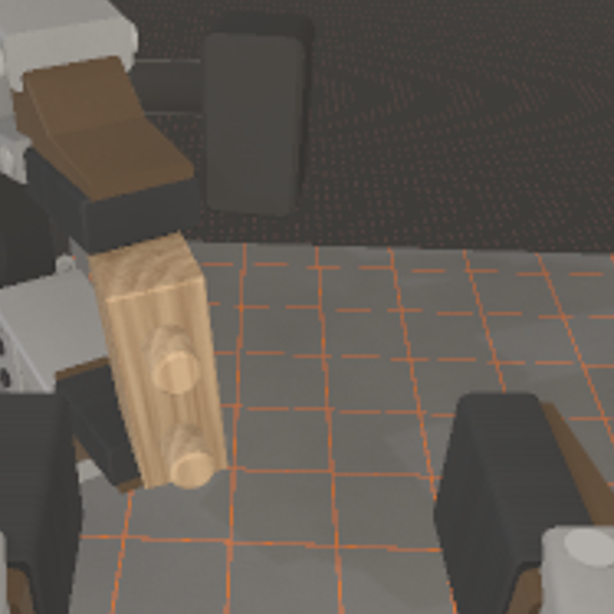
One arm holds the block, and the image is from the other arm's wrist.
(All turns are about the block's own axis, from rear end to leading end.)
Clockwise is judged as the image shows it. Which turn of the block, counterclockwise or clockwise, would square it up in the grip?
clockwise

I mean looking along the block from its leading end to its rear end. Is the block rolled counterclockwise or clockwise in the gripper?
counterclockwise

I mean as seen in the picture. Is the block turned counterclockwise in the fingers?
yes

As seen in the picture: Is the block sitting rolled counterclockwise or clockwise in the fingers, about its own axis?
counterclockwise
